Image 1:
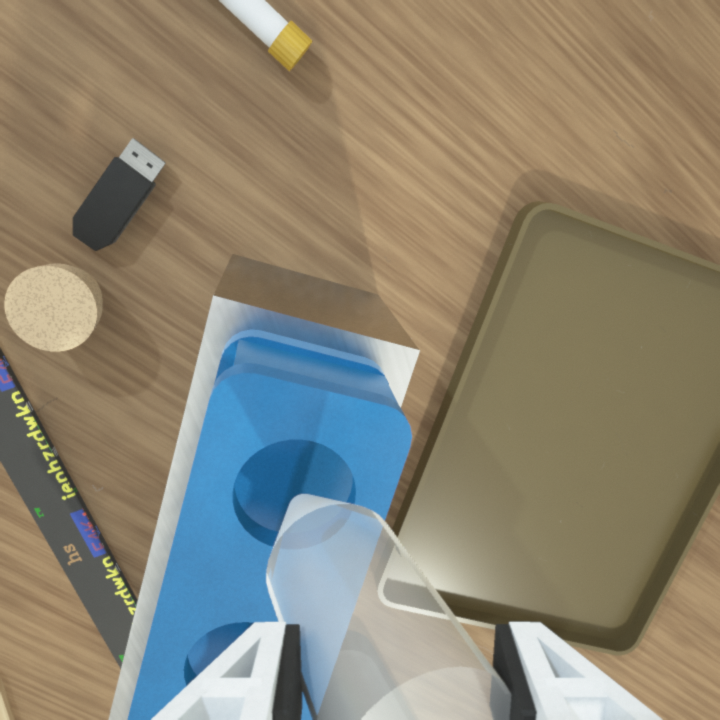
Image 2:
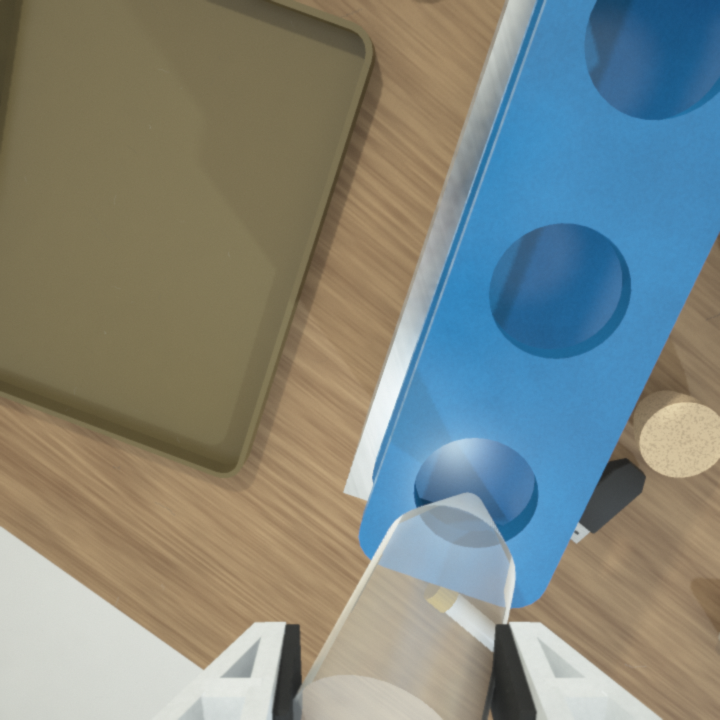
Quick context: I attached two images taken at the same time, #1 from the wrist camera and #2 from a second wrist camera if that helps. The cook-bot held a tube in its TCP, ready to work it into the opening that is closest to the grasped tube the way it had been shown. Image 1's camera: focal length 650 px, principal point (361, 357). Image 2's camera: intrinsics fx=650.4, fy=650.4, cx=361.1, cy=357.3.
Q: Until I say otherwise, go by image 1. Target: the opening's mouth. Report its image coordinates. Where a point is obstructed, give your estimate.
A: (294, 495)

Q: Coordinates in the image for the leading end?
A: (302, 506)

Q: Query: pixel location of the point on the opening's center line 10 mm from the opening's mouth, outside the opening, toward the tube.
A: (296, 517)

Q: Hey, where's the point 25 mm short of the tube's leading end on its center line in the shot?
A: (333, 566)

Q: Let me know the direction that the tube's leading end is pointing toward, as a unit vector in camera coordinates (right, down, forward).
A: [-0.33, -0.27, 0.90]

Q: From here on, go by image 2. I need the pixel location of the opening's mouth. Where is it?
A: (475, 494)

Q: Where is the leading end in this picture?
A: (469, 505)

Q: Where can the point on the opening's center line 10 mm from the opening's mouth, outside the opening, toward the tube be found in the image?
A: (477, 516)

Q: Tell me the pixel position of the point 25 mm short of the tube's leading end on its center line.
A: (446, 566)

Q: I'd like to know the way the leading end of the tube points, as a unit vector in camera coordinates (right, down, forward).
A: [0.33, -0.29, 0.90]

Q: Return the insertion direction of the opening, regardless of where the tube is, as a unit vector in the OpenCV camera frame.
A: [0.12, -0.30, 0.95]

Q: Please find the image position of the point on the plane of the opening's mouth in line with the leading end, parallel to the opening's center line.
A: (468, 494)

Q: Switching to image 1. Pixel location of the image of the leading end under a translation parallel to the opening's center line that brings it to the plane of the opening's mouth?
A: (301, 495)

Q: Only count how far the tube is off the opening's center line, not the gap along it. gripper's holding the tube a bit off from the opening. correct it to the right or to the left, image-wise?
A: to the left

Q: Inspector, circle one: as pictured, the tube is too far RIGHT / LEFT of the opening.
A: Right

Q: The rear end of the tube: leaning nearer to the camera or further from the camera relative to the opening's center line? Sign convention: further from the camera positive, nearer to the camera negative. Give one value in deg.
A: 0.0

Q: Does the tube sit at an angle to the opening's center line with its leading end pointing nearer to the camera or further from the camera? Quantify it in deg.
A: 0.0 deg

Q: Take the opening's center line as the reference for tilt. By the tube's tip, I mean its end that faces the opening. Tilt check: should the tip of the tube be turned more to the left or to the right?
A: right

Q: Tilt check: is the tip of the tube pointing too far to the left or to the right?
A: left

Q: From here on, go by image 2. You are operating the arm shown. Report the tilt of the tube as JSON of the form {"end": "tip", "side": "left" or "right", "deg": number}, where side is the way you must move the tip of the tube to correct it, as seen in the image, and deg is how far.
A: {"end": "tip", "side": "left", "deg": 12.3}
